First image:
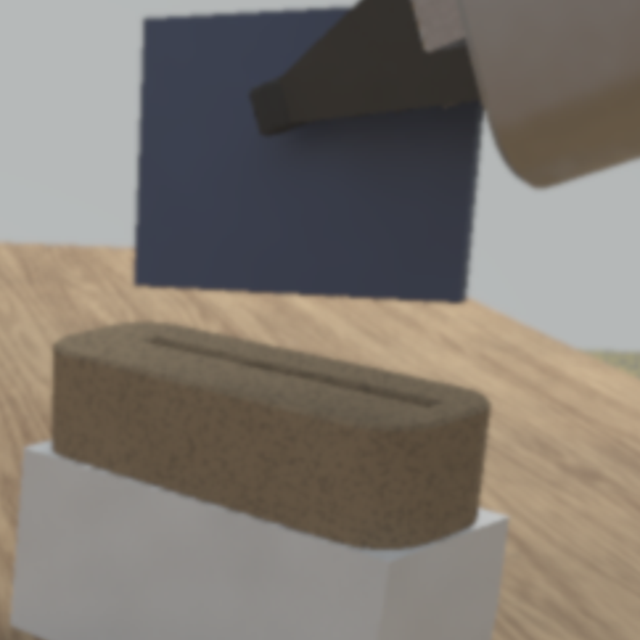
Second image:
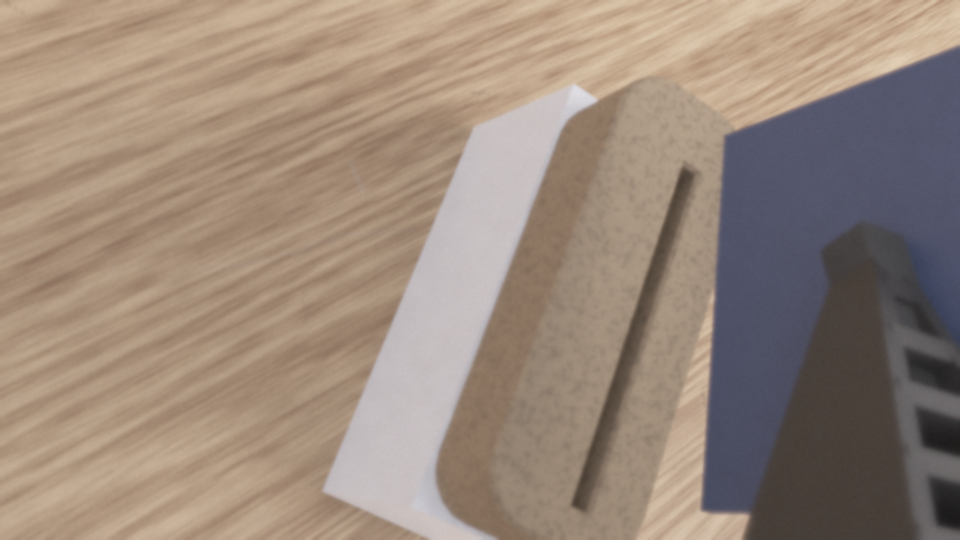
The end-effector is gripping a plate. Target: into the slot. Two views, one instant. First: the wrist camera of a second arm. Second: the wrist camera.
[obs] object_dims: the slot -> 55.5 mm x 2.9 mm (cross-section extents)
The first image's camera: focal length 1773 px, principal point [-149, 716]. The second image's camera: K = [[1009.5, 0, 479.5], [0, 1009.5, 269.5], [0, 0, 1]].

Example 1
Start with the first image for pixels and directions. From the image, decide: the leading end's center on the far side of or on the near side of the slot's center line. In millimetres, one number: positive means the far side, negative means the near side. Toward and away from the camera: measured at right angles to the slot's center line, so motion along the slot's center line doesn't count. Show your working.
The first image: leading end at [289, 294], slot at [281, 368]
The second image: leading end at [717, 314], slot at [639, 328]
Let g be the gap along the axis, d the offset away from the first image's camera, and s the offset to the right in the first image
s ≈ 0.5 mm
In the first image it looks 11.3 mm out along the axis: 0.97 g + 0.25 d = 11.3
In the second image it looks 11.1 mm out along the axis: 0.6 g + 0.8 d + 0.08 s = 11.1
Solving: g = 10.0 mm, d = 6.3 mm
=> 6.3
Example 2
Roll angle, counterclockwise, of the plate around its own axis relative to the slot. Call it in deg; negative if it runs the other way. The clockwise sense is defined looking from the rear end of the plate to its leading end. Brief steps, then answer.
Across its leading end, its midline runs from [137, 286] to [462, 303]
Matched to the slot, that would run from [159, 284] to [441, 306]
So it's rolled about 12° counterclockwise
=> 12
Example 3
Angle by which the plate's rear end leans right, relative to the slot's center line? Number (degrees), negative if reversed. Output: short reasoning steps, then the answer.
Leading end at [289, 294]
30 mm back along its center line: [303, 88]
If it were straight, that would be at [303, 89]
The difference has a component of 0.7 px left
At about 6.95 px/mm, that's 0.7 / 6.95 = 0.1 mm
Its rear end leans asin(0.1 / 30) = 0° that way
=> 0
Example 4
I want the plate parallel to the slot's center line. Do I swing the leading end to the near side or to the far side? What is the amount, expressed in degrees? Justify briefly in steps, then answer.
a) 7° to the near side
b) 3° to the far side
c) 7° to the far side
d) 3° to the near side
If it were straight, the plate would be seen about 78° from end-on
It's seen about 85° from end-on
Its rear end leans 85 - 78 = 7° to the far side, so its leading end points to the near side
=> c
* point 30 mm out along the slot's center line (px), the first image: [294, 166]
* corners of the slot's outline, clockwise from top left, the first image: [143, 340], [155, 337], [439, 401], [427, 405]
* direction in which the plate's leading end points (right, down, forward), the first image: [0.01, 0.95, 0.31]
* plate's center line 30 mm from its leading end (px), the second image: [911, 276]
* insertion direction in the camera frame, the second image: [-0.46, 0.16, 0.87]
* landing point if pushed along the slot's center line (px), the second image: [673, 322]
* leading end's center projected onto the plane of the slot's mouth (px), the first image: [285, 358]
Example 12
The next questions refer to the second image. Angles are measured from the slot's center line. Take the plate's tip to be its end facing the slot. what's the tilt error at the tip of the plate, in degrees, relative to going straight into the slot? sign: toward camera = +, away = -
+7°
